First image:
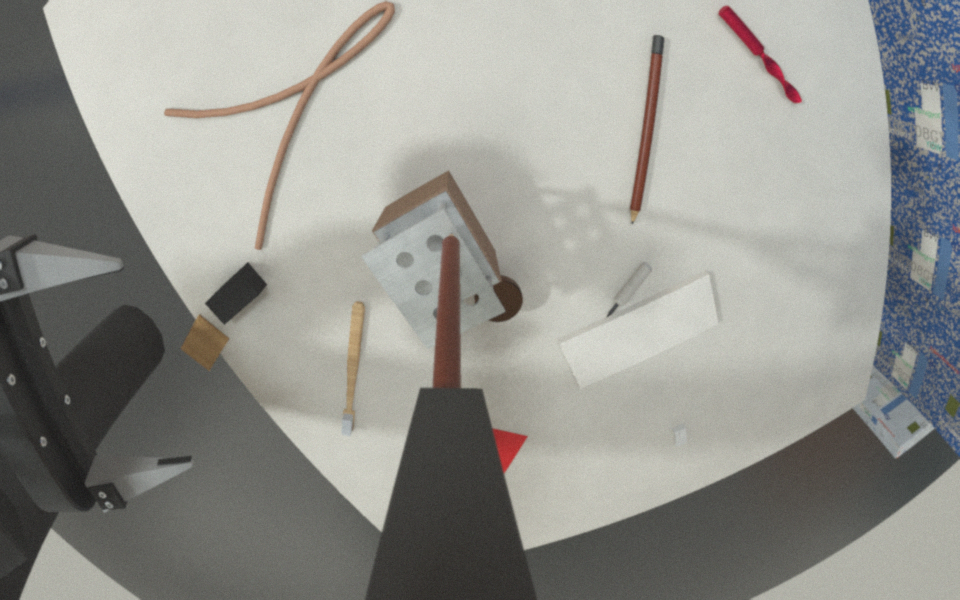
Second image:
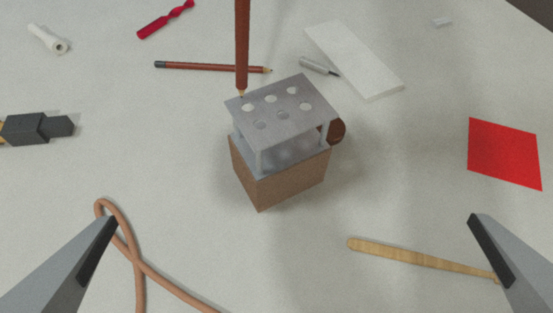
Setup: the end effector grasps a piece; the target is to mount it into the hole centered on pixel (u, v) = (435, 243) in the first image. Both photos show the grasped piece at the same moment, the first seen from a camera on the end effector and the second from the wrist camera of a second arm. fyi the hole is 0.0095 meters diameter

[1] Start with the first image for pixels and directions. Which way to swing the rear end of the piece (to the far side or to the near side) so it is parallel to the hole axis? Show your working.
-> If it were straight, the piece would be seen about 19° from end-on
It's seen about 24° from end-on
Its rear end leans 24 - 19 = 5° to the far side, so its leading end points to the near side
Final answer: near side
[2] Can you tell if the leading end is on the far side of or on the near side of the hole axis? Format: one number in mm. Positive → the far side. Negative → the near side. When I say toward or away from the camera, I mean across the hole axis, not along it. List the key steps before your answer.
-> The first image: leading end at [451, 233], hole at [435, 243]
The second image: leading end at [241, 97], hole at [247, 106]
Let g be the gap along the axis, d the offset away from the first image's camera, and s the offset to the right in the first image
s ≈ 7.7 mm
In the first image it looks -5.9 mm out along the axis: 0.35 g + 0.93 d - 0.05 s = -5.9
In the second image it looks 6.6 mm out along the axis: 0.68 g - 0.16 d + 0.71 s = 6.6
Solving: g = 0.2 mm, d = -6.0 mm
Final answer: -6.0
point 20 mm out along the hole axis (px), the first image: [433, 258]
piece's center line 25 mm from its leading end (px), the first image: [450, 255]
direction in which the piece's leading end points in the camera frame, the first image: [-0.04, -0.54, 0.84]
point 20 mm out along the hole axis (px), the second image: [246, 85]
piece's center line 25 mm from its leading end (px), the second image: [241, 71]
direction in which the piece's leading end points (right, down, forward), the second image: [-0.10, 0.55, 0.83]
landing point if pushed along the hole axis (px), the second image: [241, 97]
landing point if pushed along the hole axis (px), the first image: [451, 233]
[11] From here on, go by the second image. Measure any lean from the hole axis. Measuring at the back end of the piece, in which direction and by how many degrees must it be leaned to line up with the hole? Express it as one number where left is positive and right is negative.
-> +5°
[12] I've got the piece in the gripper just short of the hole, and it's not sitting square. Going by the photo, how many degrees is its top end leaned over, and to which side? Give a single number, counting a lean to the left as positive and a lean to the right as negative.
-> -5°
